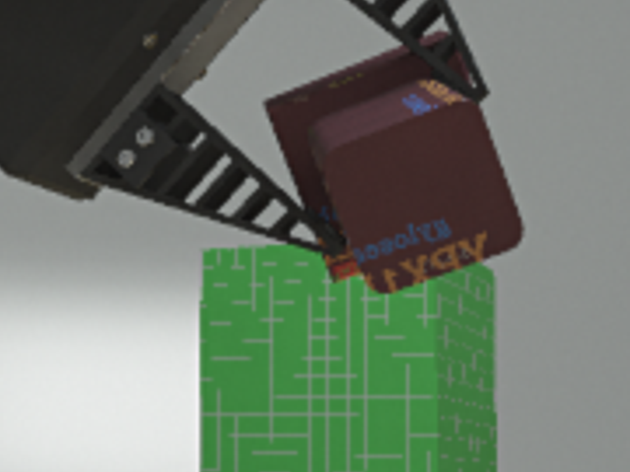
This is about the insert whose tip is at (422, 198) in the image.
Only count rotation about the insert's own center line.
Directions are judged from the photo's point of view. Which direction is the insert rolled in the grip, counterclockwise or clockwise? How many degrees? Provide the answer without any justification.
clockwise, 28°
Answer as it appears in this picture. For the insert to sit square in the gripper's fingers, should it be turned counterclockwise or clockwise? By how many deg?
counterclockwise, 28°
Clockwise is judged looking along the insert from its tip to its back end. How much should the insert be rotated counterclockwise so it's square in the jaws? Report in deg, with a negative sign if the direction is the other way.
28
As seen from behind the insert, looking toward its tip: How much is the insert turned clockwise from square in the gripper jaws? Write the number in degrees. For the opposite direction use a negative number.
-28
